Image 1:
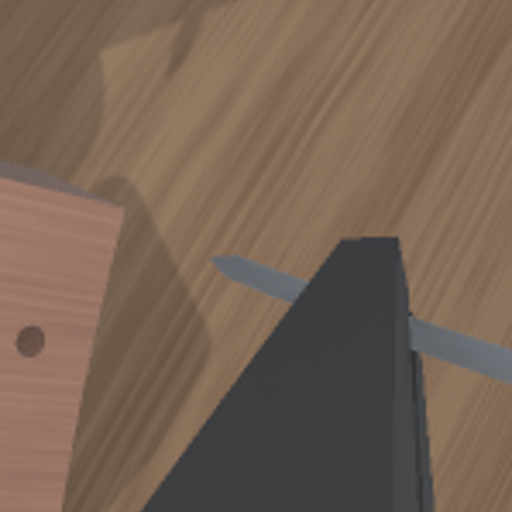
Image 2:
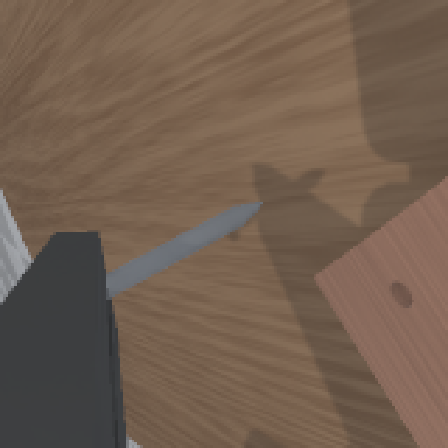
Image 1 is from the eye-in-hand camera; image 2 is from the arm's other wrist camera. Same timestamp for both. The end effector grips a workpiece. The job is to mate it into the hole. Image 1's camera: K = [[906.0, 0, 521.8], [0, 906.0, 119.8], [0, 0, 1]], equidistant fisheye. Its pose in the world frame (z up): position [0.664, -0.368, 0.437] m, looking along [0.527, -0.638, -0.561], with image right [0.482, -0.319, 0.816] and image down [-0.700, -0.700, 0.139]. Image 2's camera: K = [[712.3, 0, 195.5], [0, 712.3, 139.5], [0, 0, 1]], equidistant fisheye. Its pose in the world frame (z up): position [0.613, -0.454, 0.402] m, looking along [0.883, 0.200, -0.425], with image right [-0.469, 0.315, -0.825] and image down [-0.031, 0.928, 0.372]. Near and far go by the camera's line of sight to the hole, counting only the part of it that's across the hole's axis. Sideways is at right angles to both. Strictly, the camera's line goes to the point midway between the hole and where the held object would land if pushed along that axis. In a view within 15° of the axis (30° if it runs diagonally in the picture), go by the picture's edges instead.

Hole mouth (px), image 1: [30, 341]
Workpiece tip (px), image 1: [211, 258]
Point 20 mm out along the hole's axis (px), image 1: [135, 420]
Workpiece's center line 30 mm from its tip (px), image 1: [418, 335]
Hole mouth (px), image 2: [401, 294]
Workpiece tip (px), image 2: [262, 202]
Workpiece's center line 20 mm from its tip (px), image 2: [124, 277]
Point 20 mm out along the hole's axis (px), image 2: [255, 392]
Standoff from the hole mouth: 0.2 cm
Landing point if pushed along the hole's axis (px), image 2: [275, 195]
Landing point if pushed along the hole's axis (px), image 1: [201, 254]
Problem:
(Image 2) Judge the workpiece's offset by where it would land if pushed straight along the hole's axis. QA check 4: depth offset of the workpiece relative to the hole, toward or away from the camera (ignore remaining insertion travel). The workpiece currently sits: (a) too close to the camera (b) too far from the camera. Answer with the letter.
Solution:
b
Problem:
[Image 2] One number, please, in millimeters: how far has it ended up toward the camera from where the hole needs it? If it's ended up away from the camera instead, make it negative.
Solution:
-13 mm
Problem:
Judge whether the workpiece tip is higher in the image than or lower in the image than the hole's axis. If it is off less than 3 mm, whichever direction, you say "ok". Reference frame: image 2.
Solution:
Higher
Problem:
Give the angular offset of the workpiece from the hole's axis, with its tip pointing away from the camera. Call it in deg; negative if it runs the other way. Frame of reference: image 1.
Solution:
1
